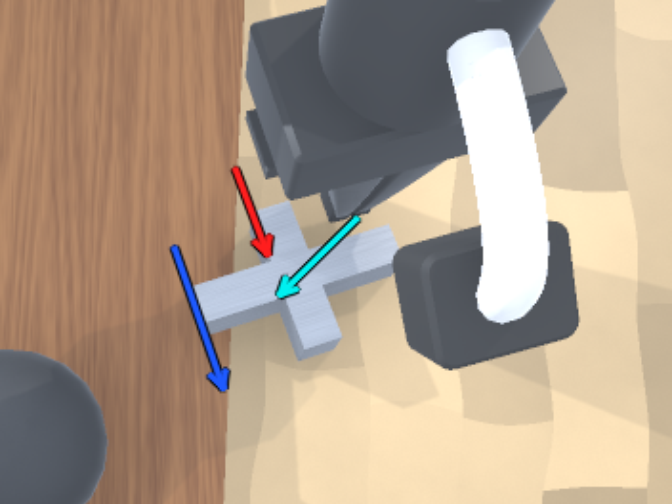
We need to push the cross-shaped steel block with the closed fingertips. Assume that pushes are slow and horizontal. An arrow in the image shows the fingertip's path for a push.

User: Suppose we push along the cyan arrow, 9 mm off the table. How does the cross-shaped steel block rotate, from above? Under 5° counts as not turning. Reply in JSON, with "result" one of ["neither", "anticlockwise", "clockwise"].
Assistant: {"result": "neither"}
